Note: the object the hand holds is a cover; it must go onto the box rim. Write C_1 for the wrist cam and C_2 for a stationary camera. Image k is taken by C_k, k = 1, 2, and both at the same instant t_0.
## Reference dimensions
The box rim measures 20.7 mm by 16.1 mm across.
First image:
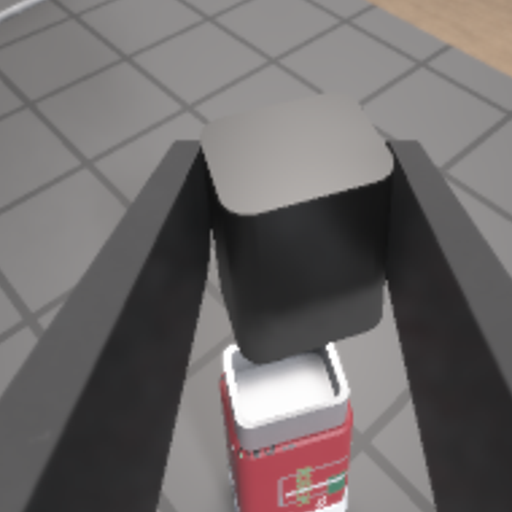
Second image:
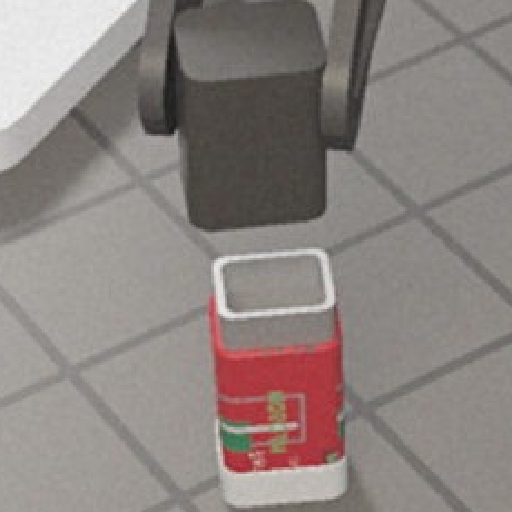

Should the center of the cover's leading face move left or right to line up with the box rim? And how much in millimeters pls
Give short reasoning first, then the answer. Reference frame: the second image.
Leading end at (253, 190), box rim at (273, 283)
Gap along the axis ≈ 22.2 mm
Pushed straight on, it lands at (257, 284)
Its miss has a component of 15.6 px left
Scale that way ≈ 5.59 px/mm
Offset = 15.6 / 5.59 = 2.8 mm
=> right, 2.8 mm

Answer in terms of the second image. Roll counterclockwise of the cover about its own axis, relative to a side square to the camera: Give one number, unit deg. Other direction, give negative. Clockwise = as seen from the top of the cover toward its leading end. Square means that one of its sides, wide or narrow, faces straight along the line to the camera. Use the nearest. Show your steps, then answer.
Across its leading end, its midline runs from (184, 198) to (322, 183)
Square to the camera, that would run from (183, 192) to (322, 188)
So it's rolled about 7° counterclockwise
=> +7

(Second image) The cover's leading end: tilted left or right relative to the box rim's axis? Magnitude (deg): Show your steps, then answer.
Leading end at (253, 190)
30 mm back along its center line: (250, 56)
If it were straight, that would be at (246, 54)
The difference has a component of 3.9 px right
At about 5.99 px/mm, that's 3.9 / 5.99 = 0.7 mm
Its top leans asin(0.7 / 30) = 1° that way, so its leading end points left
=> left, 1°

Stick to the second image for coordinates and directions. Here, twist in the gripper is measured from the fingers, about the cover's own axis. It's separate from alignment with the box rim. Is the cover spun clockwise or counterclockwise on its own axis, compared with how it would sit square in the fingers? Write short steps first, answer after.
Across its leading end, its midline runs from (184, 198) to (322, 183)
Square in the fingers, that would run from (184, 183) to (322, 198)
So it's rolled about 19° counterclockwise
=> counterclockwise

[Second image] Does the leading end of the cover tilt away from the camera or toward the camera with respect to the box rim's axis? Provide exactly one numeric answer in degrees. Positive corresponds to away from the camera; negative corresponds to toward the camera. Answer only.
+1

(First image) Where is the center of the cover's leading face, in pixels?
(299, 297)

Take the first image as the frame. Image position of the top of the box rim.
(284, 373)

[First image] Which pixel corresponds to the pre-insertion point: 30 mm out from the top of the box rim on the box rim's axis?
(282, 271)

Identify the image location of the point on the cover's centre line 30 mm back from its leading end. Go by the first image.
(294, 167)

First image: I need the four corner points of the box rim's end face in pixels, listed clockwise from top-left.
(220, 348), (324, 321), (352, 399), (238, 431)

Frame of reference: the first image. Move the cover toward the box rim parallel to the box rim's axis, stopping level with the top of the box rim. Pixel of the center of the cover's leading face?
(299, 369)

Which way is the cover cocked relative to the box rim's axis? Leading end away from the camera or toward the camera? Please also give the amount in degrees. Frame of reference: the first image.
toward, 1°
